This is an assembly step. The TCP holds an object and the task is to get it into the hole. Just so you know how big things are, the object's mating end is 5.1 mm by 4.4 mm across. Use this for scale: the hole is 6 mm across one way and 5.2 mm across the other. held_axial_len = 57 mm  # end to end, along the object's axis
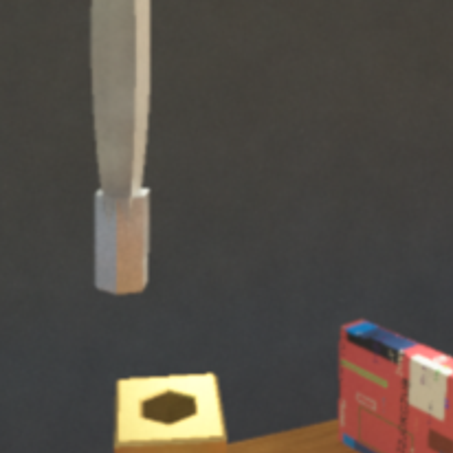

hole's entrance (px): [168, 406]
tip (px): [122, 285]
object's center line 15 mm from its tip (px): [122, 127]
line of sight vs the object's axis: 70°
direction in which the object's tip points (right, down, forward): [0.01, 0.94, 0.34]
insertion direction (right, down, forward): [0.09, 0.90, 0.43]
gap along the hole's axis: 11 mm
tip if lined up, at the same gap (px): [163, 305]
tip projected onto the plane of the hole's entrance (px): [129, 382]
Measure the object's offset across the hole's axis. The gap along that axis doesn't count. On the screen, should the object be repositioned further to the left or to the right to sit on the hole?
It should be repositioned further to the right.
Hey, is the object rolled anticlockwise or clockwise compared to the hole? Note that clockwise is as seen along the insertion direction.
clockwise
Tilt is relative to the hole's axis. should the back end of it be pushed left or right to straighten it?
left
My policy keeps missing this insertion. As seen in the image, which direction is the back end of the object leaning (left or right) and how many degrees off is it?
Right, 4 degrees
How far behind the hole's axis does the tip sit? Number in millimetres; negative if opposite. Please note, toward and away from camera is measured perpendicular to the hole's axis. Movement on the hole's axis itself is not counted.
5
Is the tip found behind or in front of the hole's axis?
behind
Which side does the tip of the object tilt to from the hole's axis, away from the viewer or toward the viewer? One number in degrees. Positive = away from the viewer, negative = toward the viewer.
-6
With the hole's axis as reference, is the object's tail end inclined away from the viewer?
yes
